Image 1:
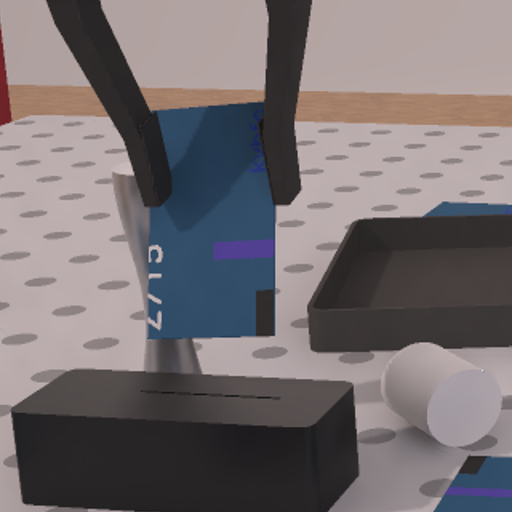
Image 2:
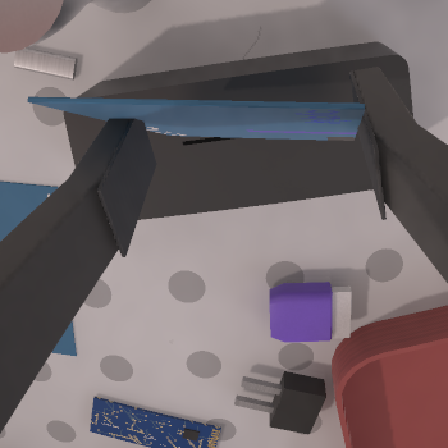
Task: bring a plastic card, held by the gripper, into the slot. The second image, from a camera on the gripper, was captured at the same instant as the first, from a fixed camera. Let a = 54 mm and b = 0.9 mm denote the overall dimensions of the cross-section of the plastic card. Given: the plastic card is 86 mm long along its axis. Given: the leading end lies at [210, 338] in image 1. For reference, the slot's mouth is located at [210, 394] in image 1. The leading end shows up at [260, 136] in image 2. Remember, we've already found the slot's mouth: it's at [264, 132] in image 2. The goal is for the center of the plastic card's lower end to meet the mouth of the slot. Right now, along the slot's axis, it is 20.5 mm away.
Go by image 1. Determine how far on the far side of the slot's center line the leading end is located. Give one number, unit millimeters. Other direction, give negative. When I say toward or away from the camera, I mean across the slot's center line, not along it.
3.9
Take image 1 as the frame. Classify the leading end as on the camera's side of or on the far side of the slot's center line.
Far side
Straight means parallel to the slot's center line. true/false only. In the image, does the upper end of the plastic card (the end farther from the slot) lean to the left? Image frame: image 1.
false
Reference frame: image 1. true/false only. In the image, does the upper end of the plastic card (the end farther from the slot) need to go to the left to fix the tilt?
true
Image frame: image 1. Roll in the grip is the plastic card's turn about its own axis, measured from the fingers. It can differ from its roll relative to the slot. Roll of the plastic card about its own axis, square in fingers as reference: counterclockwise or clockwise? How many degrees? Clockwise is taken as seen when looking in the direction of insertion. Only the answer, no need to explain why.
Clockwise, 11°
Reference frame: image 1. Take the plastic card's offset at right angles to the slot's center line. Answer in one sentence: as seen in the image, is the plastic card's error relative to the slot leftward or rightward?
Its error is rightward.
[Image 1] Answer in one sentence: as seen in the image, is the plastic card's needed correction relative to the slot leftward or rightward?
Its needed correction is leftward.
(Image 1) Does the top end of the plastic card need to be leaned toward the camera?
Yes
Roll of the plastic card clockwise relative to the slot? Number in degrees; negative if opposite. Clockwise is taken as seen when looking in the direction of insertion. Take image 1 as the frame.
9
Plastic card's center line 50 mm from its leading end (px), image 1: [211, 202]
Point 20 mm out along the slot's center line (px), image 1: [205, 343]
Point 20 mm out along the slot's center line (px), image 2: [263, 150]
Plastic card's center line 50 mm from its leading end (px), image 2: [228, 122]
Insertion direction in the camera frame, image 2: [-0.02, -0.22, 0.98]
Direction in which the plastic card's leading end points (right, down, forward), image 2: [0.09, 0.12, 0.99]
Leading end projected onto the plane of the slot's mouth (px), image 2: [262, 119]
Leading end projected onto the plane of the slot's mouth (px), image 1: [215, 390]
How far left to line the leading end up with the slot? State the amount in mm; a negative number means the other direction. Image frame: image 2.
-0.7
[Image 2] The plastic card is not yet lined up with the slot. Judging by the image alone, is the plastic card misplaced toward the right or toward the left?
Toward the left
